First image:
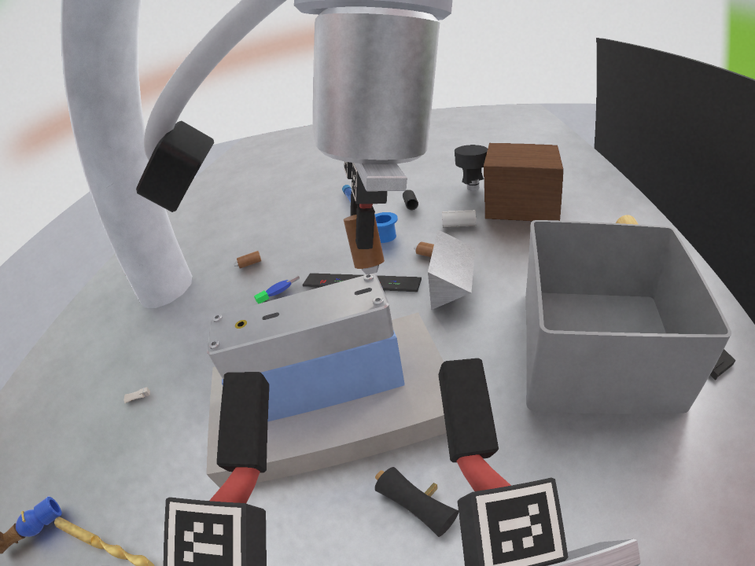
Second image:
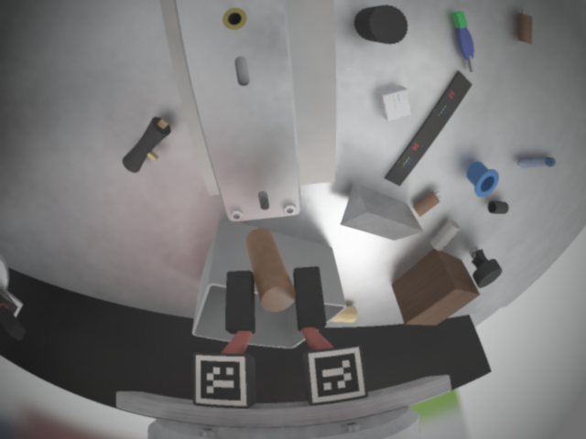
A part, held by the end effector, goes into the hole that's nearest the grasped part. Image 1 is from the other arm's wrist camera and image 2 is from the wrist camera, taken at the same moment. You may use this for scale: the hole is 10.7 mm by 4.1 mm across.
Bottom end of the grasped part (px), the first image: [371, 273]
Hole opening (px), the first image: [363, 291]
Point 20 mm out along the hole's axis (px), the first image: [356, 262]
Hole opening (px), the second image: [263, 200]
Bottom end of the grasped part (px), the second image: [257, 233]
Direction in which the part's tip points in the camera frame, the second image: [-0.30, -0.63, 0.72]
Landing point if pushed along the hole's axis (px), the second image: [257, 212]
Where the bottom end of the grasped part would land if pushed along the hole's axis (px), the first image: [375, 292]
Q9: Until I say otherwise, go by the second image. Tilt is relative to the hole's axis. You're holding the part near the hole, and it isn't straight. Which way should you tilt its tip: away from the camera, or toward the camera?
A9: toward
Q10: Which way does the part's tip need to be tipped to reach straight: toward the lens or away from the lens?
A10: Toward the lens, by 2°.
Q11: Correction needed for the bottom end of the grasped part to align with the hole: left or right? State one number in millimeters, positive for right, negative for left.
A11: 2.5
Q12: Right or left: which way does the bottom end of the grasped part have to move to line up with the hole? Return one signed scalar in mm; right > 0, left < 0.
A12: 2.5
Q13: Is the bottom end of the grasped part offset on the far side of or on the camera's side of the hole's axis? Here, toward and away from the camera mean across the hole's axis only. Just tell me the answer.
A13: Far side
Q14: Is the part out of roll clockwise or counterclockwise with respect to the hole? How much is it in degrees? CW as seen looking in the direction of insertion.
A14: 3° clockwise
